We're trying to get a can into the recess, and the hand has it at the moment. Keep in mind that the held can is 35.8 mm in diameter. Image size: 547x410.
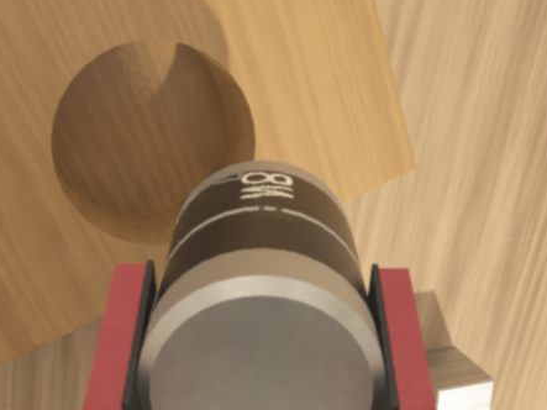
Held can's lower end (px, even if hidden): (263, 243)
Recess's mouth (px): (158, 147)
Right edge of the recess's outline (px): (255, 138)
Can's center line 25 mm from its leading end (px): (263, 298)
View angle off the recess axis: 18°
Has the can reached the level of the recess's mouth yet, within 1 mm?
No
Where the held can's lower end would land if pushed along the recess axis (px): (229, 208)
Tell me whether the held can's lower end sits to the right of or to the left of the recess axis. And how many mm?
15 mm right
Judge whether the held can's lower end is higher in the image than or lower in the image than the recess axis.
Lower
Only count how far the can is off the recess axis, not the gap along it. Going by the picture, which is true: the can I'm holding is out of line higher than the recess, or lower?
lower
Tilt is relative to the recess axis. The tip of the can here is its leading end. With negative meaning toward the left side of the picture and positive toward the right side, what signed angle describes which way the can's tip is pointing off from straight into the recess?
+19°
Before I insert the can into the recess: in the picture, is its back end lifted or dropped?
Dropped
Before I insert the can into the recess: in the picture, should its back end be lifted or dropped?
Lifted
